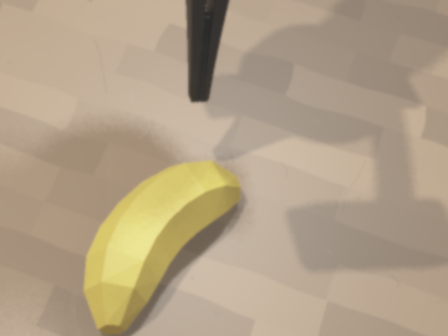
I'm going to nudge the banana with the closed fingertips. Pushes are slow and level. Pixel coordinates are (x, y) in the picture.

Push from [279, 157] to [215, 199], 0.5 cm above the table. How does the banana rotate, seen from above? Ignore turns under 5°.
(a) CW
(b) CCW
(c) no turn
c

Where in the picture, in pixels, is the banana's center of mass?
[155, 230]
